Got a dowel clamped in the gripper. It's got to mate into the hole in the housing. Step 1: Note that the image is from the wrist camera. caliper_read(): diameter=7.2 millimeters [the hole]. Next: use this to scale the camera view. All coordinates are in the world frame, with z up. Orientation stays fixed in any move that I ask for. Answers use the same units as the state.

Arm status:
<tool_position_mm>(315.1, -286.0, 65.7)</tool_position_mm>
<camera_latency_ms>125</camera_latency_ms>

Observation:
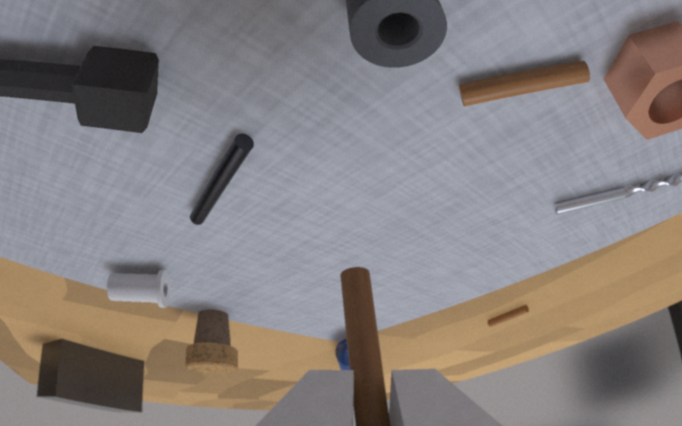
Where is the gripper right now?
(315.1, -286.0, 65.7)
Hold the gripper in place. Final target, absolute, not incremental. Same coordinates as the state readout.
(315.1, -286.0, 65.7)
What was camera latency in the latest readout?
125 ms
